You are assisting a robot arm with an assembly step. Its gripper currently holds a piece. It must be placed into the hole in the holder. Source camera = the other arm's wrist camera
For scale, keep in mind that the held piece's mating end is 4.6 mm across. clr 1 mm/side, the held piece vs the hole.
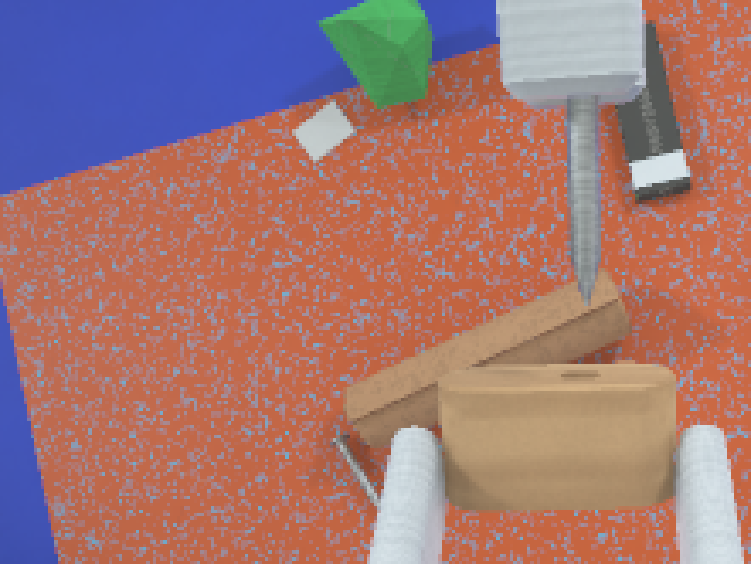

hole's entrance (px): [580, 375]
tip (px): [586, 305]
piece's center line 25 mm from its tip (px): [583, 123]
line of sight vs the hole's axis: 79 degrees
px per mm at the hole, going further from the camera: 1.3
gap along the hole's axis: 11.0 mm
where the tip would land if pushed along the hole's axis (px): [588, 379]
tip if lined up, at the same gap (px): [578, 303]

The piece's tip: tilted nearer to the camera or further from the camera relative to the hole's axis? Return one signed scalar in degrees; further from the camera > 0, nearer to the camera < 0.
0

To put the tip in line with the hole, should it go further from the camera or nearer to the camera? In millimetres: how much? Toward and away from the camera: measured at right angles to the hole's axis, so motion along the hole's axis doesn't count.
Hard to tell from this view: somewhere between 4.0 mm nearer and 8.0 mm further. A closer look or another angle would help.

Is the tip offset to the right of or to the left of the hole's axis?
right

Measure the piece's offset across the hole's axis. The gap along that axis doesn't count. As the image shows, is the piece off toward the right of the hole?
Yes
